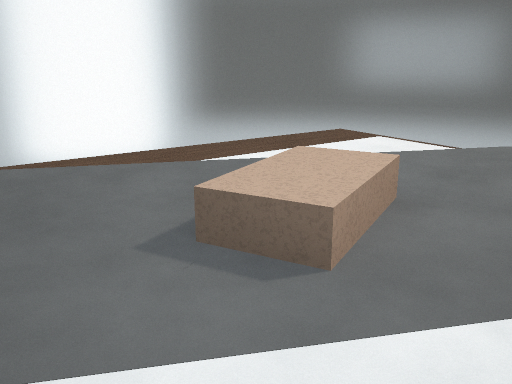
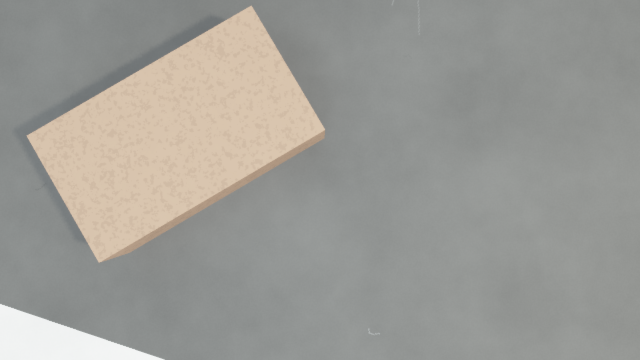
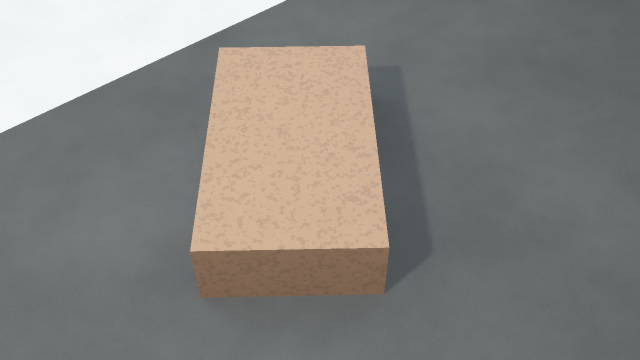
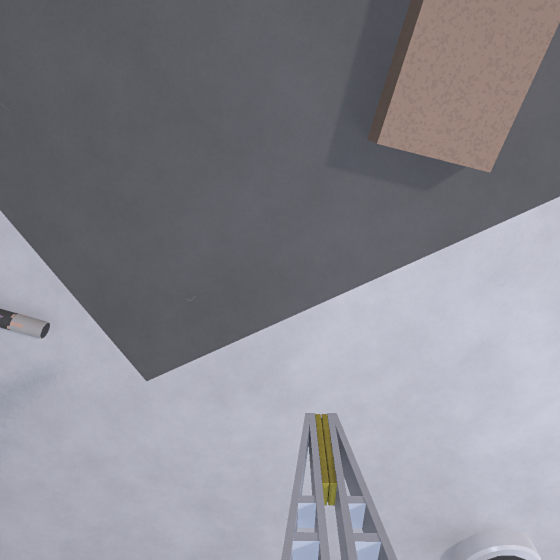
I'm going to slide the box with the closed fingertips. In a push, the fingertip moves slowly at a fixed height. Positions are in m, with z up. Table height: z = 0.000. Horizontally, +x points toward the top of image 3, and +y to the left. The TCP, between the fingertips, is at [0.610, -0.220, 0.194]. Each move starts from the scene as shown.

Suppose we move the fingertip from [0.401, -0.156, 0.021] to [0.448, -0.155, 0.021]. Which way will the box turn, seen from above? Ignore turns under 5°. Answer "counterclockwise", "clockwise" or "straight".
straight

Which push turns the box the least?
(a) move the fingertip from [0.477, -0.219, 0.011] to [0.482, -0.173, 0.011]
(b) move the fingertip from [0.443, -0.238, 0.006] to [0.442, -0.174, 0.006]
(a)

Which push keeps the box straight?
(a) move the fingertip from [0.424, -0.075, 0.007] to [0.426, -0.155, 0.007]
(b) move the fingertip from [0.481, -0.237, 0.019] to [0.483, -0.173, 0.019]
(b)

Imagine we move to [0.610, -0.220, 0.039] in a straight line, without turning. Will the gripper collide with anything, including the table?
No.

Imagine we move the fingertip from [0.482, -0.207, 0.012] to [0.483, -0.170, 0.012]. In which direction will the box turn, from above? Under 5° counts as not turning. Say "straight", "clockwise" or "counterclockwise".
straight

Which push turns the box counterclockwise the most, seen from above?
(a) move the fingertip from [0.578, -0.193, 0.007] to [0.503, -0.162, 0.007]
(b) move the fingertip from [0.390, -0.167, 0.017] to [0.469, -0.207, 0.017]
(b)

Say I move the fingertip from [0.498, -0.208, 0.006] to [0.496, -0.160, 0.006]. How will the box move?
It slides, and turns counterclockwise by about 20° (seen from above).

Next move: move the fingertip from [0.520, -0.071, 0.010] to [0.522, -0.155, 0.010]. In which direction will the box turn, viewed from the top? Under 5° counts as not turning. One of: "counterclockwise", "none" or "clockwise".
clockwise
